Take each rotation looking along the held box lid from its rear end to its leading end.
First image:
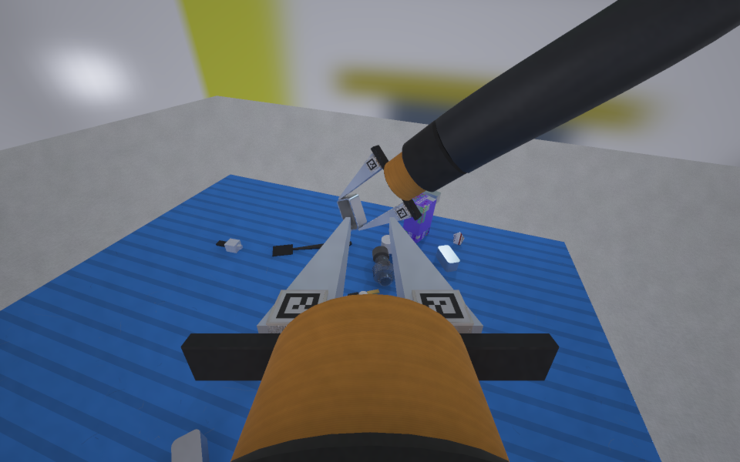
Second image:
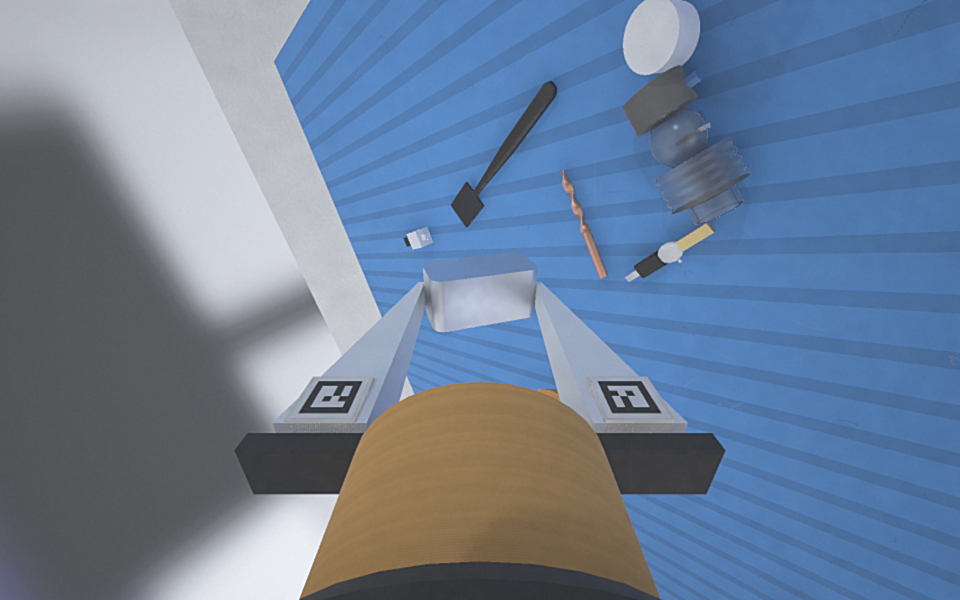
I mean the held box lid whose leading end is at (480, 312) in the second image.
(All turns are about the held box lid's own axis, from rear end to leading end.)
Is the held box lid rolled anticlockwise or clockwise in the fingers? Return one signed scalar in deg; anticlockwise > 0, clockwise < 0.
19
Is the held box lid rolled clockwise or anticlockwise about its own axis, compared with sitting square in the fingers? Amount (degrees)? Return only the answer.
19 deg anticlockwise
